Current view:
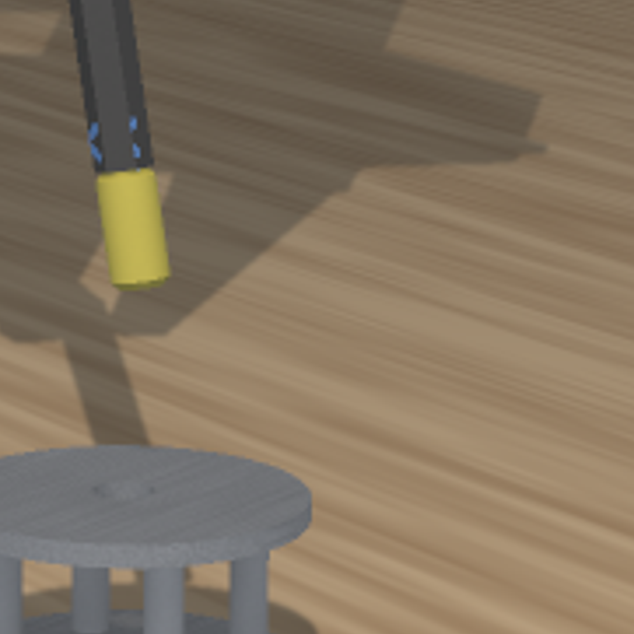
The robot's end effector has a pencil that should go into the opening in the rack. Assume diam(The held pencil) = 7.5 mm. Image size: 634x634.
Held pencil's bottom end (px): (141, 287)
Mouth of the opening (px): (123, 490)
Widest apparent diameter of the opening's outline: 64 px
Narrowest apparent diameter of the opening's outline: 17 px
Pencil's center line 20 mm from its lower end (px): (118, 128)
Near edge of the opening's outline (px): (123, 498)
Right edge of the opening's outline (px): (155, 490)
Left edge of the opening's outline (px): (91, 489)
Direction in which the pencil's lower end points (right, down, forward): [0.13, 0.98, 0.17]
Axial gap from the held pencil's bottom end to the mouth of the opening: 26.3 mm
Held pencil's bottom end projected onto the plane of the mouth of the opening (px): (139, 490)
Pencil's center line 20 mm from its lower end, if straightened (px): (143, 128)
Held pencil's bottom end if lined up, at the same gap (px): (125, 287)
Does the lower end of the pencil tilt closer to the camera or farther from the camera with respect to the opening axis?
Closer
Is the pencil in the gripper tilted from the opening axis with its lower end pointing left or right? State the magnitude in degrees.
8.9 degrees right
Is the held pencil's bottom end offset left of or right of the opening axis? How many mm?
2.1 mm right
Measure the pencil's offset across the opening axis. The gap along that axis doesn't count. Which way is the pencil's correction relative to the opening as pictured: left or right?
Left
